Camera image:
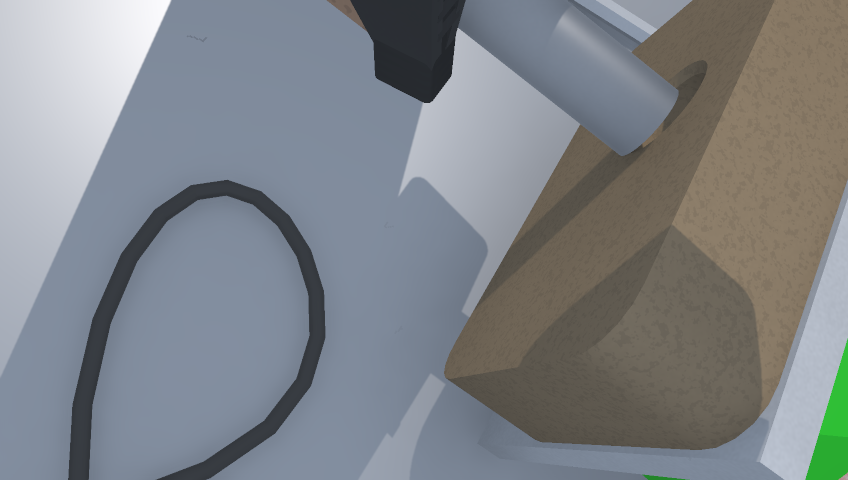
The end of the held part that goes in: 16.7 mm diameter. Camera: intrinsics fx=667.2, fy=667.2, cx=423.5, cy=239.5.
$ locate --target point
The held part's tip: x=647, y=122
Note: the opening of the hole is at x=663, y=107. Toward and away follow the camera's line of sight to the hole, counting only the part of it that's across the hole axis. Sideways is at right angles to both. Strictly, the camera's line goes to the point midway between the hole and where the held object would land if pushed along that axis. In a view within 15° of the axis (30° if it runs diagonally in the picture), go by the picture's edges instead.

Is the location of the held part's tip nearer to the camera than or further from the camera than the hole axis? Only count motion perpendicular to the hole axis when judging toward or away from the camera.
nearer

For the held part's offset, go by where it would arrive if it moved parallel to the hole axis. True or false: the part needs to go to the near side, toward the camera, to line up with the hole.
False
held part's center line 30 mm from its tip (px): x=532, y=30
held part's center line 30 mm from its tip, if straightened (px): x=531, y=31

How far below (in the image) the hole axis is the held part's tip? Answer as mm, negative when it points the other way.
4

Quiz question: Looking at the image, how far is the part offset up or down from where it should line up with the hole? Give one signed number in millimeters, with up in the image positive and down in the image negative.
-4 mm
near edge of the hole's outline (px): x=674, y=115
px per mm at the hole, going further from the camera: 1.4
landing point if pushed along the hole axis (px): x=652, y=126
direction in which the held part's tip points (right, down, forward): [0.80, 0.59, 0.10]
